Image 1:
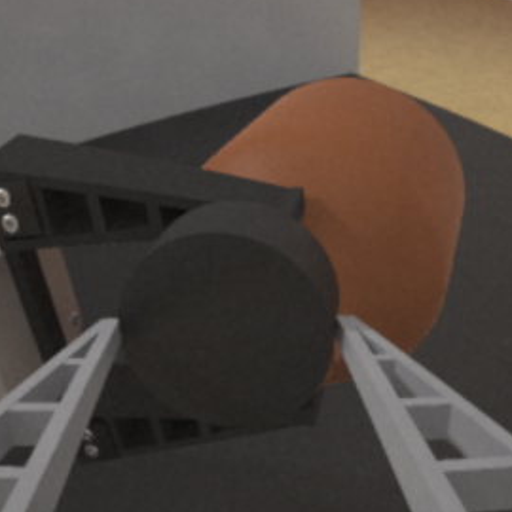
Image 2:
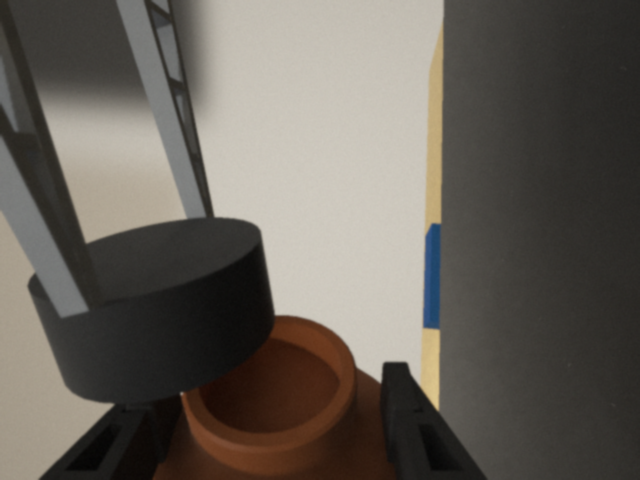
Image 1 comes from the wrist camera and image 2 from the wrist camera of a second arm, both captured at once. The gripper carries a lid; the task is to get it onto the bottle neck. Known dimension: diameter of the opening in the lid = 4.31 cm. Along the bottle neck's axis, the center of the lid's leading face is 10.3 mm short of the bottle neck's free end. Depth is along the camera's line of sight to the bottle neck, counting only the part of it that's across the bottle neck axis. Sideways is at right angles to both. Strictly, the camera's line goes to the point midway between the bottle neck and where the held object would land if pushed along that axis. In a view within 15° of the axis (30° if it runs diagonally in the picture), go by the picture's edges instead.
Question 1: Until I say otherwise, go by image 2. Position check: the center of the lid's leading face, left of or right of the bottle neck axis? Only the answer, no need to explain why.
left
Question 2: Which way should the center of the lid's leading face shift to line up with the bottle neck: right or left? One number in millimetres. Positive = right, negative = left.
20.3
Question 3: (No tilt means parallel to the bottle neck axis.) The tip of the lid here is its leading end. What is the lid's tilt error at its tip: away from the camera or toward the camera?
The tip is off by 12° toward the camera.
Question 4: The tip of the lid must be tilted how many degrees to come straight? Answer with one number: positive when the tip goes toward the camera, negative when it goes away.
-12°
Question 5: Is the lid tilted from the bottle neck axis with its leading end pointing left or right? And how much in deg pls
right, 2 degrees
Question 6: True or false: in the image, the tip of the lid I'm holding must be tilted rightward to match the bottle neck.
False
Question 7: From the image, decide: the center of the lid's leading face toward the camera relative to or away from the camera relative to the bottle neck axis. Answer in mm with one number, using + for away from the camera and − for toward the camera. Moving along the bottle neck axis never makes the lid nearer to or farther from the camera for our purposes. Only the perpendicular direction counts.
8.6
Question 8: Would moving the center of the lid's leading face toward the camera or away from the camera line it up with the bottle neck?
toward
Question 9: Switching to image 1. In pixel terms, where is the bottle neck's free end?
[259, 344]
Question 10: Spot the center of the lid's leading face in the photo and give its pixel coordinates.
[240, 294]
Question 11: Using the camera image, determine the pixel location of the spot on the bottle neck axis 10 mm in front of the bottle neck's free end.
[246, 365]
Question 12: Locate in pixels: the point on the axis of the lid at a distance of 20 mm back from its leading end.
[223, 334]
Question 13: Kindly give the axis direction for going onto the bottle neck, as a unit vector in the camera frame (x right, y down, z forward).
[0.35, -0.56, 0.75]
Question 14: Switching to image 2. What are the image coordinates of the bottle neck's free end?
[271, 369]
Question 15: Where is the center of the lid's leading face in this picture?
[175, 333]
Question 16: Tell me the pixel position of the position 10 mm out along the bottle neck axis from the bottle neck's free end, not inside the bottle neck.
[267, 339]
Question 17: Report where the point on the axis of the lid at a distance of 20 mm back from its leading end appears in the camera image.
[155, 255]
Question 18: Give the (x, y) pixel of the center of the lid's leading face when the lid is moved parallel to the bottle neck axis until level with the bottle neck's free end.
[183, 364]
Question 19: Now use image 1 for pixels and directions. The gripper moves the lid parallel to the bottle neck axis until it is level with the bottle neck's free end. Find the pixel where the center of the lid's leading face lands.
[255, 273]
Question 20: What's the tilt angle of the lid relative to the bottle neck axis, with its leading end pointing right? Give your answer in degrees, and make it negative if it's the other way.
-6
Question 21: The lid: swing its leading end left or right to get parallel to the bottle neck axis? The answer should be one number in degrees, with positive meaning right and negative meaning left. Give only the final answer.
6
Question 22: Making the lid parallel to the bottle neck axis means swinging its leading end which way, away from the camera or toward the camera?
toward
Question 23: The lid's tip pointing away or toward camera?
away
